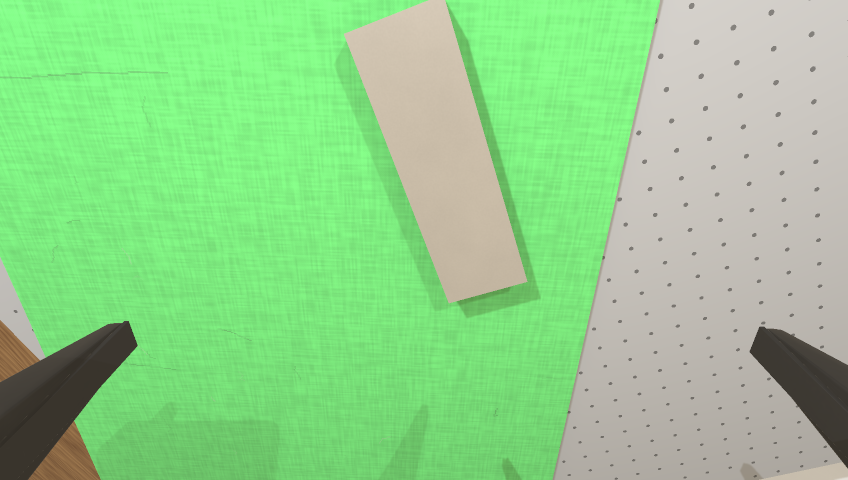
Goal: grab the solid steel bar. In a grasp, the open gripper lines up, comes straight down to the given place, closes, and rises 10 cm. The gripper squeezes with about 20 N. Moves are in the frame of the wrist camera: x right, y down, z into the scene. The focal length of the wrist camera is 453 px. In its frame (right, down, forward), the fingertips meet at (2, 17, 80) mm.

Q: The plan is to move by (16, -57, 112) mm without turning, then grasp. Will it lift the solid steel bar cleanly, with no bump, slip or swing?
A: Yes.

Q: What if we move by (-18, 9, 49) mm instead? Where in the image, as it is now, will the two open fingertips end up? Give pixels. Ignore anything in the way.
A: (180, 328) and (564, 331)

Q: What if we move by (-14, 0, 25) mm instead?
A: (141, 311) and (612, 315)
